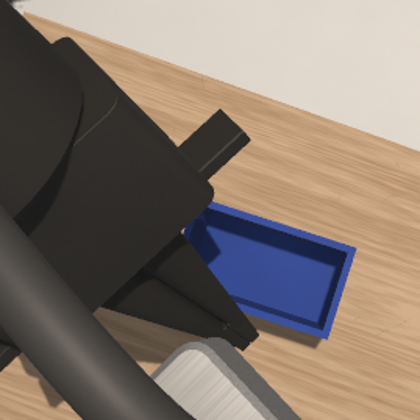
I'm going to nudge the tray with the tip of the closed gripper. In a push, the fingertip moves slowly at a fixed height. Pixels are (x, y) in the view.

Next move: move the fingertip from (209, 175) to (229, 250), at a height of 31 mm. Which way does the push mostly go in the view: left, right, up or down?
down

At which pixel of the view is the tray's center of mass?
(264, 267)

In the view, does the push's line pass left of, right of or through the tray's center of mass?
Left of it

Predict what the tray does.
It slides, and turns counterclockwise by about 25° (seen from above).
